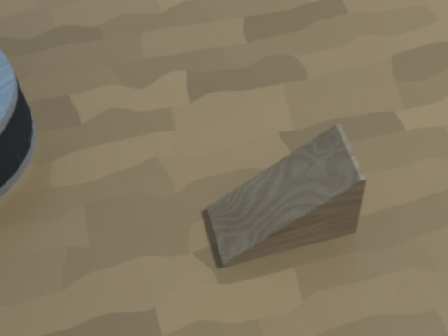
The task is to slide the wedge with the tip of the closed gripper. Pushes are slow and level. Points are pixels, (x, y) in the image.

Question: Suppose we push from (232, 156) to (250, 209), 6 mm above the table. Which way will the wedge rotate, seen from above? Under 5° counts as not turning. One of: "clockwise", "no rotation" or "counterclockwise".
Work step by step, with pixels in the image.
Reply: In the image, it goes mostly down.
The center of mass is at (300, 199). Projected to the push's height, it's at (299, 209).
The push's line passes left of the center of mass.
Pushing down, left of the center of mass, turns it counterclockwise.
Answer: counterclockwise
